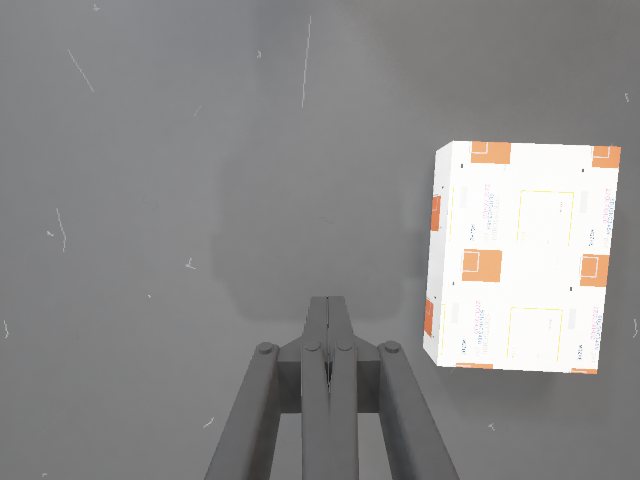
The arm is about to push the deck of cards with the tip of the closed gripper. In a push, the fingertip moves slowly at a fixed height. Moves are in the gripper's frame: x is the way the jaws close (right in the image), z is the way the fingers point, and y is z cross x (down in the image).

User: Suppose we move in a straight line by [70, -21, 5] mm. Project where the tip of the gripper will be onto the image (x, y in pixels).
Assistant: [482, 266]

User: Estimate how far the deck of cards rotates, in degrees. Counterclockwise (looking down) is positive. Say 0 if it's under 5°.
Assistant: 0
